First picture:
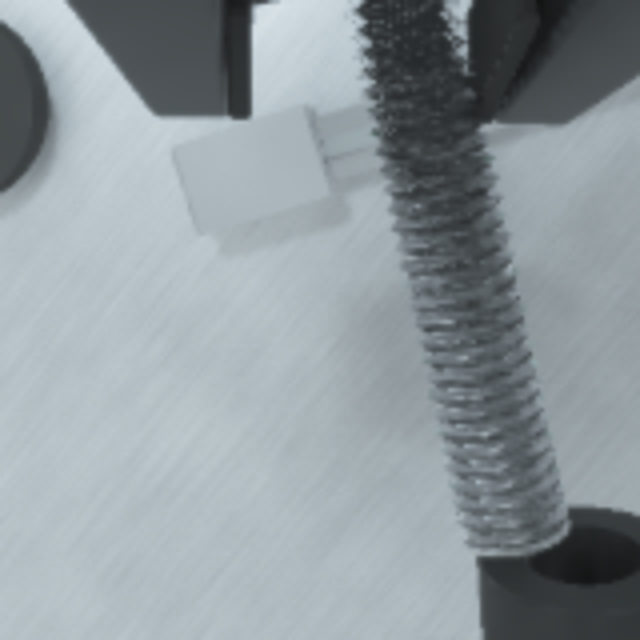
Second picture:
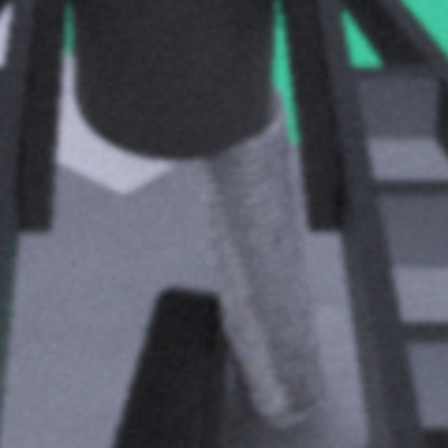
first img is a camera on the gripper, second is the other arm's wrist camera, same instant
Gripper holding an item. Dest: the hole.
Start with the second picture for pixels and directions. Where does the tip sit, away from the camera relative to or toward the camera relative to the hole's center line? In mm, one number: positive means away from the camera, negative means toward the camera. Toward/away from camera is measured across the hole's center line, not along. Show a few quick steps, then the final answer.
The second picture: tip at (233,105), hole at (173,91)
The first picture: tip at (516,534), hole at (583,554)
Let g be the gap along the axis, d the offset away from the second picture's camera, and s the offset to the right in the second picture
s ≈ 5.8 mm
In the second picture it looks 1.3 mm out along the axis: 0.71 g - 0.7 d + 0.02 s = 1.3
In the first picture it looks 1.6 mm out along the axis: 0.87 g + 0.49 d - 0.08 s = 1.6
Solving: g = 2.1 mm, d = 0.5 mm
=> 0.5
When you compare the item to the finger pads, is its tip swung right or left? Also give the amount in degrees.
15 degrees left
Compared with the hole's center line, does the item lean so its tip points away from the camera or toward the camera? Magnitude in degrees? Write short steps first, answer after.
Tip at (233,105)
50 mm back along its center line: (281,385)
If it were straight, that would be at (220,419)
The difference has a component of 32.4 px away from the camera
At about 7.4 px/mm, that's 32.4 / 7.4 = 4.4 mm
Its rear end leans asin(4.4 / 50) = 5° that way, so its tip points toward the camera
=> 5 degrees toward
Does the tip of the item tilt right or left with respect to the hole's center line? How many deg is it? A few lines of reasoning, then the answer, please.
Tip at (233,105)
50 mm back along its center line: (281,385)
If it were straight, that would be at (220,419)
The difference has a component of 60.7 px right
At about 8.83 px/mm, that's 60.7 / 8.83 = 6.9 mm
Its rear end leans asin(6.9 / 50) = 8° that way, so its tip points left
=> 8 degrees left
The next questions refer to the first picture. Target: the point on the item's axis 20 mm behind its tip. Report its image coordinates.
(470,322)
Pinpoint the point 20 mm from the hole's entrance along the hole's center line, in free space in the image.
(575,343)
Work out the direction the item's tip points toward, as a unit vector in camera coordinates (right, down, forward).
[0.23, 0.96, 0.17]
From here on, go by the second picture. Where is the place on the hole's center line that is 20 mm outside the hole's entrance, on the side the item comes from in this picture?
(171,231)
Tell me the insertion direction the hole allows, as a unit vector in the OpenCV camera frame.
[0.00, -0.77, -0.64]
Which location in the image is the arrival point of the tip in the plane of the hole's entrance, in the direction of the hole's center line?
(234,89)
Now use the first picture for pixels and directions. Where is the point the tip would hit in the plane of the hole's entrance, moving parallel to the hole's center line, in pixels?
(517,555)
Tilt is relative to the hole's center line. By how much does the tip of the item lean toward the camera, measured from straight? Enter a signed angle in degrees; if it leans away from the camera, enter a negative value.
4°
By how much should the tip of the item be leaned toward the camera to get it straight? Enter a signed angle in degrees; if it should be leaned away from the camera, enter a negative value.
-4°
